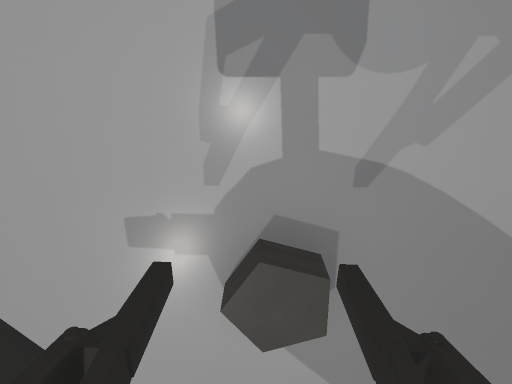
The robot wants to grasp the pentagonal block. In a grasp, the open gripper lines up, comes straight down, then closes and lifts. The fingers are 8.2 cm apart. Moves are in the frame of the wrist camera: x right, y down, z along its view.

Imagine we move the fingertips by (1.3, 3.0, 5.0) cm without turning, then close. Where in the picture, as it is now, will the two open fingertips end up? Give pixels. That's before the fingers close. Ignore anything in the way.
(213, 297) and (335, 298)

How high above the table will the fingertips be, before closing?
1.6 cm

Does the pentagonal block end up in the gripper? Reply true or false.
true

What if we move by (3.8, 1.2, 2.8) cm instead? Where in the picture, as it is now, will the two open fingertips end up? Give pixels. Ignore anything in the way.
(249, 280) and (387, 281)

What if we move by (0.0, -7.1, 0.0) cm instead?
(172, 130) and (337, 132)

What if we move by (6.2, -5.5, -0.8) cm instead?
(299, 161) and (474, 163)
